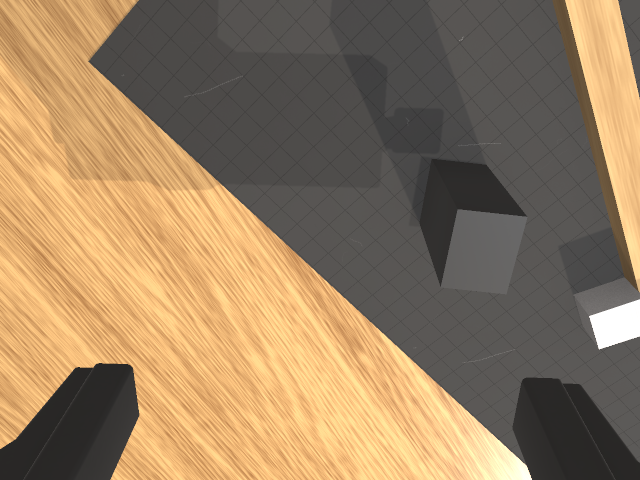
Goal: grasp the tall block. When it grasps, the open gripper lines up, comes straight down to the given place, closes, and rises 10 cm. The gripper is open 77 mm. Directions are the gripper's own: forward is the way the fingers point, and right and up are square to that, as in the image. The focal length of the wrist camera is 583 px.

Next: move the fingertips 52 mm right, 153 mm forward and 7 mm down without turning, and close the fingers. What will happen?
It's held firmly, and lifts cleanly.

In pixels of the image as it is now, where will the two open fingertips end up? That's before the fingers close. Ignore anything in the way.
(361, 185) and (534, 190)

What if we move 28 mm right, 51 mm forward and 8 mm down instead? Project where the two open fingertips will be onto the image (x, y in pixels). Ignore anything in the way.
(292, 302) and (560, 310)

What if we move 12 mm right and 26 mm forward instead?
(217, 323) and (533, 333)
